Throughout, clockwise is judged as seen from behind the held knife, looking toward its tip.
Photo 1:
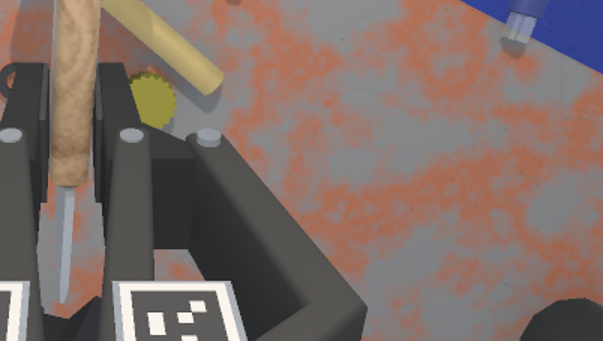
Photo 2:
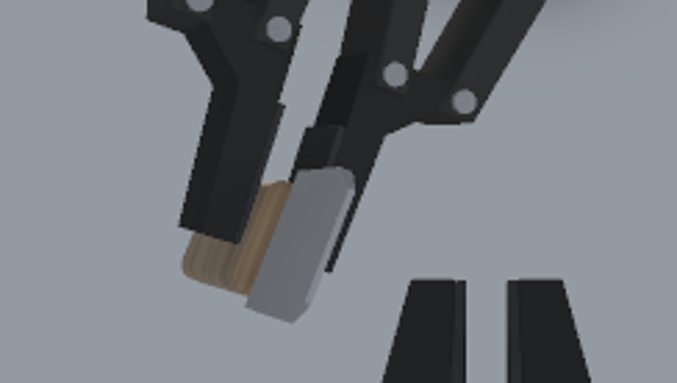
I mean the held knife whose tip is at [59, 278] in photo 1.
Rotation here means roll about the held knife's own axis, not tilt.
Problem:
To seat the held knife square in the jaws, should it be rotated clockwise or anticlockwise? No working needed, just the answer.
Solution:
clockwise
